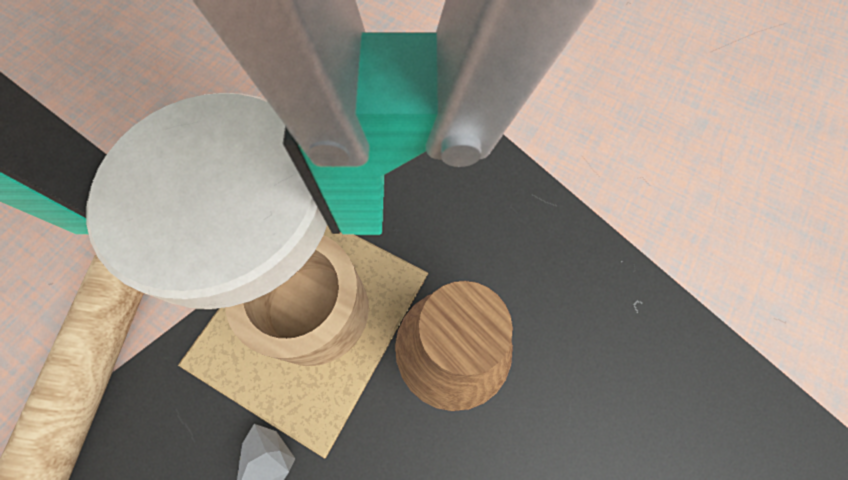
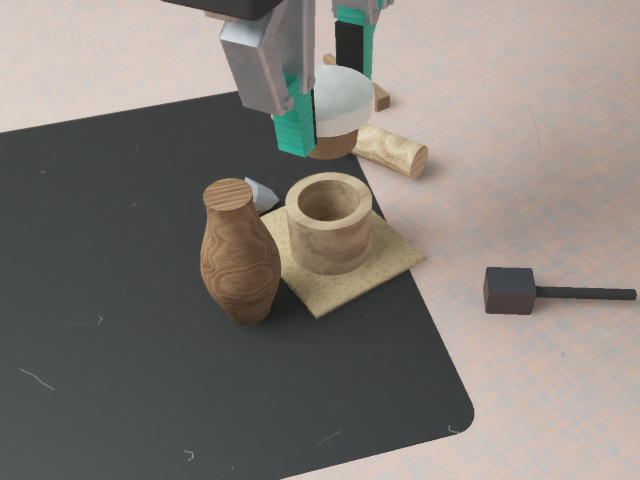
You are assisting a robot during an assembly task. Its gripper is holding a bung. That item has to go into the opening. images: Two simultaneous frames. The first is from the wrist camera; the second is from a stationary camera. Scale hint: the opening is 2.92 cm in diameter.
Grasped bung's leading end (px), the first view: (259, 237)
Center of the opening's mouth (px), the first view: (291, 290)
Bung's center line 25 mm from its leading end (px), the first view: (204, 182)
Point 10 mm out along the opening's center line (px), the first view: (280, 281)
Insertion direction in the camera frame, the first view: [0.00, 0.36, 0.93]
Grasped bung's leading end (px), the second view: (327, 141)
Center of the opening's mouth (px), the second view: (328, 199)
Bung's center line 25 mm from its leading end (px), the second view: (324, 90)
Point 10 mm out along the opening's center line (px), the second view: (327, 183)
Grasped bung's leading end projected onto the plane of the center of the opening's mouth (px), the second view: (330, 206)
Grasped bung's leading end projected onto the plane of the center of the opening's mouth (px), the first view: (303, 281)
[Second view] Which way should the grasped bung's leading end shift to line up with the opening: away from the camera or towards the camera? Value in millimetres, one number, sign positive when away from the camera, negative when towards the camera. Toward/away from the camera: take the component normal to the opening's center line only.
+4.5
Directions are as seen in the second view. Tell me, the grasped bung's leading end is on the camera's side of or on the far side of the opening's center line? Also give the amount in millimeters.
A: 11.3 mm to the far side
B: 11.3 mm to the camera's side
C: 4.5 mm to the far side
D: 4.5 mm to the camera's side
D
